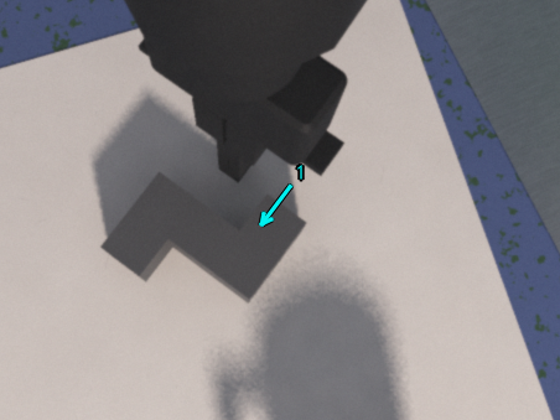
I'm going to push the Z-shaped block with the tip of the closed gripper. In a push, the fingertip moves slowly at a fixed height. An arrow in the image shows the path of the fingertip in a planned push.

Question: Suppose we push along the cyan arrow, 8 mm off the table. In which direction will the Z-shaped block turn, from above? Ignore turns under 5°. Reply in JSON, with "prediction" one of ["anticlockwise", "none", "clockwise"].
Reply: {"prediction": "clockwise"}
